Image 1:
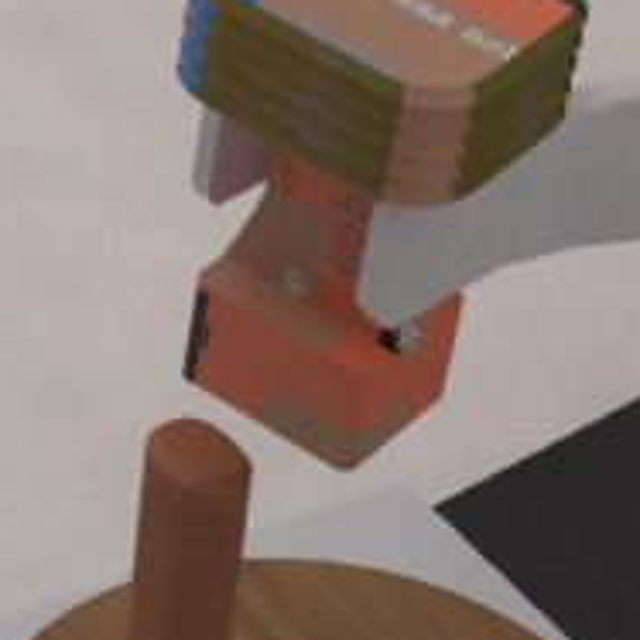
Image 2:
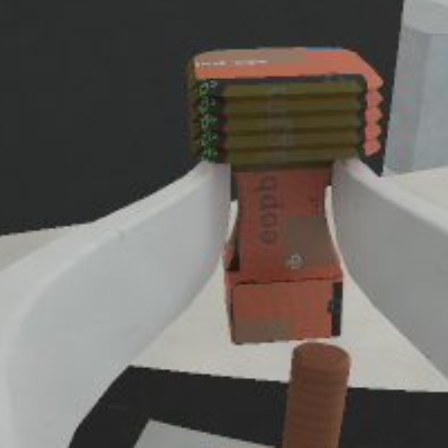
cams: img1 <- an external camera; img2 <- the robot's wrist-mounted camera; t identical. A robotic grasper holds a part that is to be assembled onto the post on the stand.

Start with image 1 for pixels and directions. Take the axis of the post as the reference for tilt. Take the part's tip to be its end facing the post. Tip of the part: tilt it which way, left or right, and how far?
3° to the right

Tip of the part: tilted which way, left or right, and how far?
3° to the left

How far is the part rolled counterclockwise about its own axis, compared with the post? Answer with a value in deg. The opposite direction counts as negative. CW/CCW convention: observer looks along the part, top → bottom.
20

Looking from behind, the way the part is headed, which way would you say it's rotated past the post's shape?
Counterclockwise.

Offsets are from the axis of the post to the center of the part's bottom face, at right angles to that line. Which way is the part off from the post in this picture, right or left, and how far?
Right, 11 mm

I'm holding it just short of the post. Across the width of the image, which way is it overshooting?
To the right.

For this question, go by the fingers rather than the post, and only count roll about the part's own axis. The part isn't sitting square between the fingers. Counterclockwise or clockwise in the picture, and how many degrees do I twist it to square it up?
Clockwise, 8°

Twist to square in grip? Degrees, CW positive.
+8°

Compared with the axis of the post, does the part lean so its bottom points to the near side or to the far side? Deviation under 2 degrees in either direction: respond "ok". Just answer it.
far side

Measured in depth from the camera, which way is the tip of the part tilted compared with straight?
Away from the camera

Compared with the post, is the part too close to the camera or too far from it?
Too close

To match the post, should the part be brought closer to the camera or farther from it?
Farther

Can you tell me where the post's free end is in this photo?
(200, 447)

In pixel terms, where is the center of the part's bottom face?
(312, 385)

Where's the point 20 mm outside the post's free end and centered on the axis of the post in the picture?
(217, 295)

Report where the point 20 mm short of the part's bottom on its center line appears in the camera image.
(341, 237)

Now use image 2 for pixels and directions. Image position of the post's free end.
(322, 352)

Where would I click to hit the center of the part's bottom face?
(281, 317)

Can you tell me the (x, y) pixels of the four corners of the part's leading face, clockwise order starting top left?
(224, 298), (325, 291), (342, 337), (231, 346)

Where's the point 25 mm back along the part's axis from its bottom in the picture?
(281, 205)

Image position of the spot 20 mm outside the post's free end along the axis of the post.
(332, 273)

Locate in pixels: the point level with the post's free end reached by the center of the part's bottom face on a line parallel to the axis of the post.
(276, 363)

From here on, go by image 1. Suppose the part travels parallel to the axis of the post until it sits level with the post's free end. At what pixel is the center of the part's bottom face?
(300, 473)
